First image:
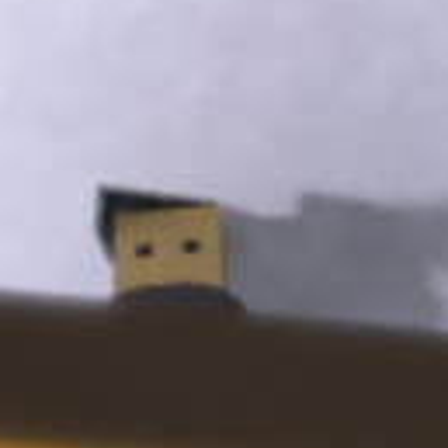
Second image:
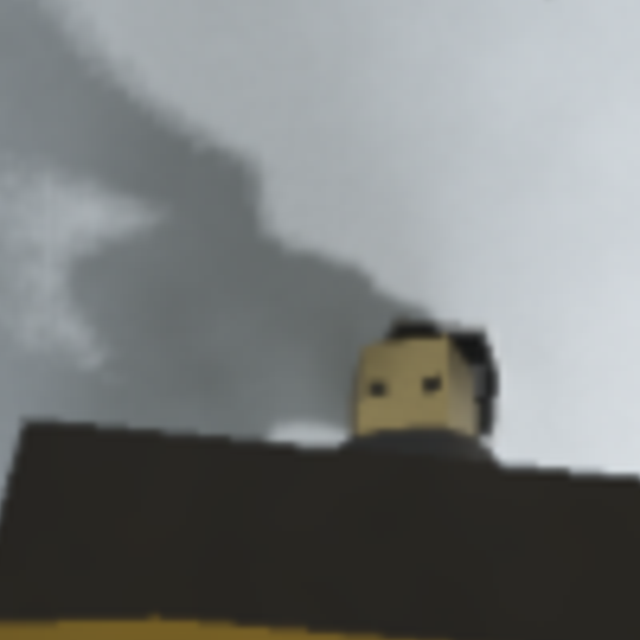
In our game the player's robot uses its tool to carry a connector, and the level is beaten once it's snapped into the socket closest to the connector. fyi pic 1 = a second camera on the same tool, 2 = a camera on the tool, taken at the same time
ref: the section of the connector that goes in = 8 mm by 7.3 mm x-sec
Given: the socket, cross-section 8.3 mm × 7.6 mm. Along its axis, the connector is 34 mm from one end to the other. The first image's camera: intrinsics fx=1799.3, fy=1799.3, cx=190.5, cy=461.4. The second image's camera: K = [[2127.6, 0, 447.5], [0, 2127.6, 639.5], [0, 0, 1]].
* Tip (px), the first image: (173, 248)
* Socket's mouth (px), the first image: (152, 231)
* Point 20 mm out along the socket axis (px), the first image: (121, 430)
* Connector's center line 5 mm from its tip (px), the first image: (173, 284)
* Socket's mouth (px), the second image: (437, 382)
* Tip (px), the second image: (412, 386)
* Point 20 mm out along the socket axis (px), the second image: (470, 498)
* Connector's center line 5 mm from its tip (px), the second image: (411, 428)
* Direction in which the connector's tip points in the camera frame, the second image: [0.00, -0.64, 0.77]
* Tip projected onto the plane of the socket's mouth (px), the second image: (410, 379)
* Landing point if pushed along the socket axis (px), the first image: (175, 235)

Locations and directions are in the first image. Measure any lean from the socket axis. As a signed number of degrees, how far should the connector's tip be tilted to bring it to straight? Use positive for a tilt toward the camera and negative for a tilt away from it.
+14°

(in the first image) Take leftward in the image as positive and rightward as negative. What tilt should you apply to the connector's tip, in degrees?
-4°

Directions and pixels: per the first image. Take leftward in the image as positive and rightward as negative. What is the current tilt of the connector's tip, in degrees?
4°

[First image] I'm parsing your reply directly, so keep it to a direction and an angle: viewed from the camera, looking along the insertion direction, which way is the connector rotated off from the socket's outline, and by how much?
counterclockwise 12°

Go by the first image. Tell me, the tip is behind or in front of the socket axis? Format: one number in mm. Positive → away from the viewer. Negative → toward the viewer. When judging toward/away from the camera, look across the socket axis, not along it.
0.1

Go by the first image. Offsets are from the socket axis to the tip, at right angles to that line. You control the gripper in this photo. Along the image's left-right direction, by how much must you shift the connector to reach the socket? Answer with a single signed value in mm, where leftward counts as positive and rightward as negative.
+1.8 mm

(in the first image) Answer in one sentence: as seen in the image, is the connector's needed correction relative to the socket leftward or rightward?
Its needed correction is leftward.
